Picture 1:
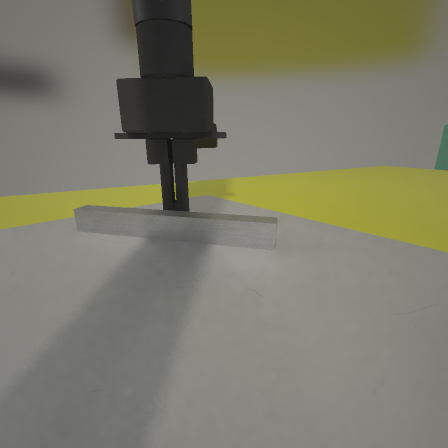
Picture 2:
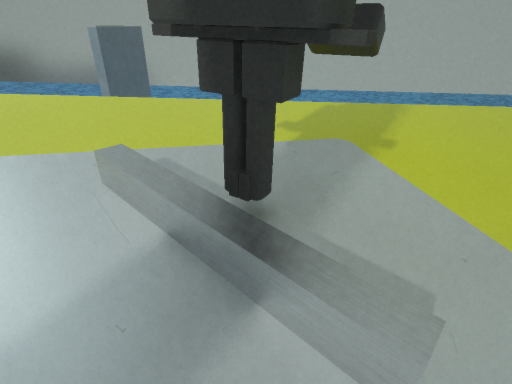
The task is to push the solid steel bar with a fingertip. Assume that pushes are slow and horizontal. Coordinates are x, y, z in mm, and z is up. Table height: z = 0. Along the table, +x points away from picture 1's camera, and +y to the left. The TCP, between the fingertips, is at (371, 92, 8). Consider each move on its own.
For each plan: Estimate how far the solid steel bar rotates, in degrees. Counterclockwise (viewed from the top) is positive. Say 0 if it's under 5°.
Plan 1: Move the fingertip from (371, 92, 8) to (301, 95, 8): 12
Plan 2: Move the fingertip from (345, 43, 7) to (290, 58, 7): -22
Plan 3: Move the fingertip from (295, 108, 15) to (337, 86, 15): -11
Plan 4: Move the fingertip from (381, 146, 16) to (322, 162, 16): 19
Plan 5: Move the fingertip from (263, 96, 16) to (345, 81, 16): 12
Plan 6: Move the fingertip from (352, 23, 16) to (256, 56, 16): -36
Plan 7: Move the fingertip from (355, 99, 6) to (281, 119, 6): 33
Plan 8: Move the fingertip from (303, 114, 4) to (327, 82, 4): 0
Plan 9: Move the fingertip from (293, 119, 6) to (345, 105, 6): -21
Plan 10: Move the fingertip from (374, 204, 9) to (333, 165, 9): 13
